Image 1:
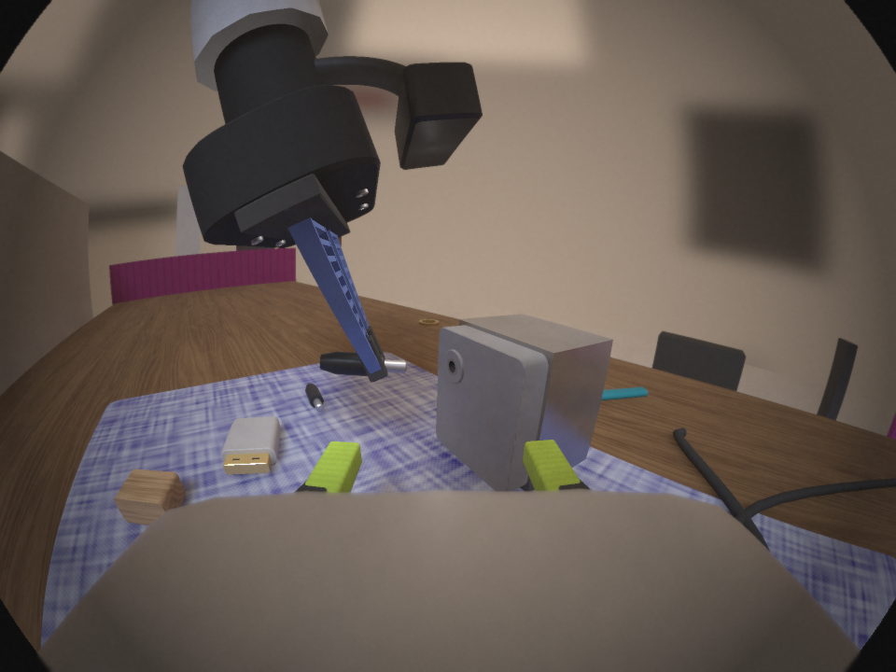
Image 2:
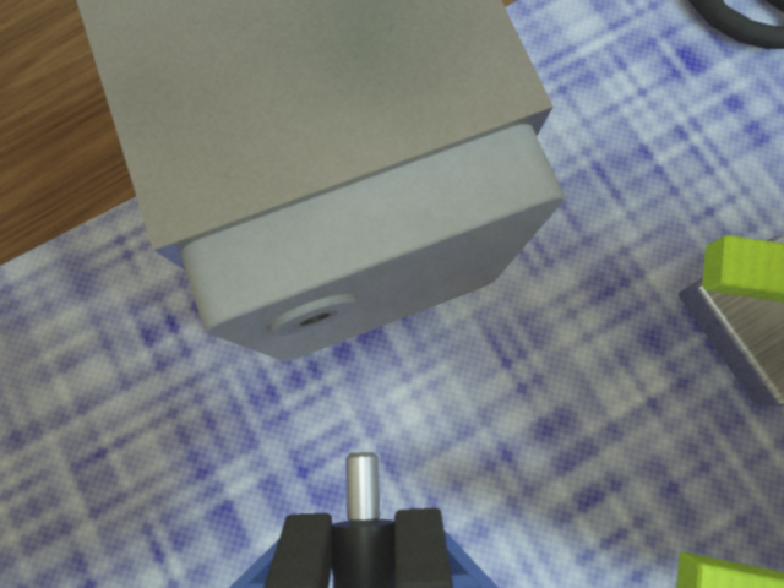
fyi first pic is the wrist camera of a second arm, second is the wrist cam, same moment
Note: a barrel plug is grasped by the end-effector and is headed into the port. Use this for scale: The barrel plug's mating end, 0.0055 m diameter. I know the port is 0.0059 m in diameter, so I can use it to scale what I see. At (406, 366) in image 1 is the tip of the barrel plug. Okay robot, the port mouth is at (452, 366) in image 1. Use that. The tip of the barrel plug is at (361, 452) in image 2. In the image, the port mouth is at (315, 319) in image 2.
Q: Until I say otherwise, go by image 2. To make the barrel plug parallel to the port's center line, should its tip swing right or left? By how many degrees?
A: 19° left

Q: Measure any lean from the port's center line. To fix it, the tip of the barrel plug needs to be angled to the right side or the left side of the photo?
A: It needs to be angled to the left side.

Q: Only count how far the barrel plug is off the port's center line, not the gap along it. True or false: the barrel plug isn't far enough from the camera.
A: True

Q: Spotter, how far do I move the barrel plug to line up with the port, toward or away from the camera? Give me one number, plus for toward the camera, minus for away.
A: -3.9 mm
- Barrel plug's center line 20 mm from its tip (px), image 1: (362, 364)
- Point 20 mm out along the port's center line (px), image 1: (415, 373)
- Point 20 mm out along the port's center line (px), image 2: (352, 423)
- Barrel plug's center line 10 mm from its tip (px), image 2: (363, 516)
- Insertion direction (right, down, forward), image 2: [-0.36, -0.91, 0.19]
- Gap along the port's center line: 24.9 mm
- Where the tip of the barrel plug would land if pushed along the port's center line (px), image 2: (312, 315)
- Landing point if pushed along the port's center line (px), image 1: (452, 359)

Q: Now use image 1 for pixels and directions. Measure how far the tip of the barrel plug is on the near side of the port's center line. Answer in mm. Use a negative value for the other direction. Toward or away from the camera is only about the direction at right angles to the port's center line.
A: +1.6

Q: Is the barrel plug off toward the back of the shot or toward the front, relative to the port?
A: Toward the front
